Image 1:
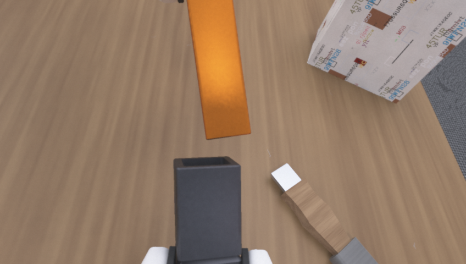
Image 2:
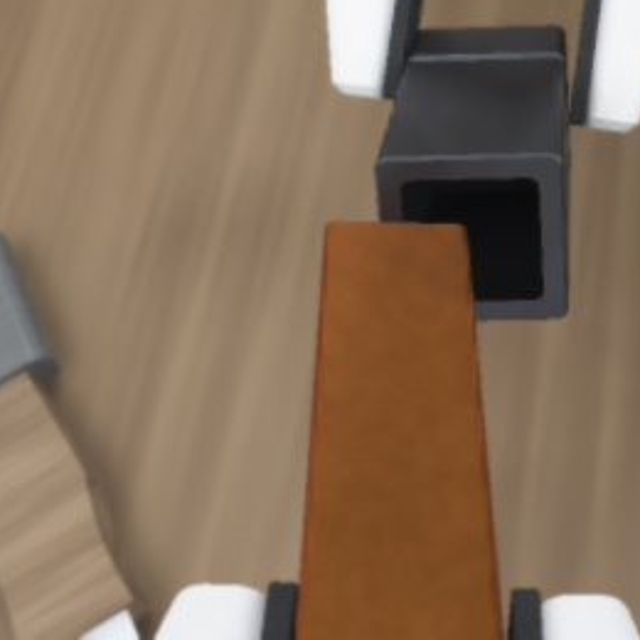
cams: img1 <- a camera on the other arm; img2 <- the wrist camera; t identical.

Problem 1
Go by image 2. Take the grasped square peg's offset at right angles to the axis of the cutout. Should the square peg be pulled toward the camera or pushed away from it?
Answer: pulled

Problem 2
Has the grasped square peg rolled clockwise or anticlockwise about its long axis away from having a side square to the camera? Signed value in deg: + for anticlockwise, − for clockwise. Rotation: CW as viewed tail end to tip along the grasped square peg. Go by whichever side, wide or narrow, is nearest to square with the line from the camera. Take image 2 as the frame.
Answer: -3

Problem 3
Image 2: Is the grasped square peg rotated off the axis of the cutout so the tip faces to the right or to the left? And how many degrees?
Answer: 7° left

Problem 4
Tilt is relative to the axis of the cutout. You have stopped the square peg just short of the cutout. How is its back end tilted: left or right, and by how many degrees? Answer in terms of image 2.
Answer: Right, 7°

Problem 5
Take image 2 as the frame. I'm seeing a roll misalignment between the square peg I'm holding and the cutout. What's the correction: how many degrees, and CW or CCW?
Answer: 7° CCW

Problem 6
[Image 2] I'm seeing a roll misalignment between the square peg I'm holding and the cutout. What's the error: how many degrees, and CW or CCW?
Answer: 7° CW

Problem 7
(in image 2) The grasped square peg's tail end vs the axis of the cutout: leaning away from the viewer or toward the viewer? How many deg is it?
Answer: 3° away

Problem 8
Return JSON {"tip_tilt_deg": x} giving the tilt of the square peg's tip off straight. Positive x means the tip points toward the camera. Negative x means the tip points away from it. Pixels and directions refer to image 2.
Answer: {"tip_tilt_deg": 3}

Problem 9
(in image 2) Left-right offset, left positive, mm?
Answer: 7 mm

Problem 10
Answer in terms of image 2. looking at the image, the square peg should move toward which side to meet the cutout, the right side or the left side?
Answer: the right side
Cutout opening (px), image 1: [205, 161]
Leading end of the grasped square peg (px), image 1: [227, 136]
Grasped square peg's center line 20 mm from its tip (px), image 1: [219, 74]
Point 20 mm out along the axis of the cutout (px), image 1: [204, 98]
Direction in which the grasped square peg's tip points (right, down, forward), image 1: [0.14, 0.99, 0.02]
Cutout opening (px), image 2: [472, 241]
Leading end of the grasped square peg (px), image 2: [393, 281]
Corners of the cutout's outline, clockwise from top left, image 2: [399, 180], [539, 177], [544, 300], [409, 303]
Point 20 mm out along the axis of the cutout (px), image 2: [458, 345]
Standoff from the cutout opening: 8 mm
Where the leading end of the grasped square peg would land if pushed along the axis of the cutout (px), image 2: [401, 244]
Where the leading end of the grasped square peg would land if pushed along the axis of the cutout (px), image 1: [227, 160]
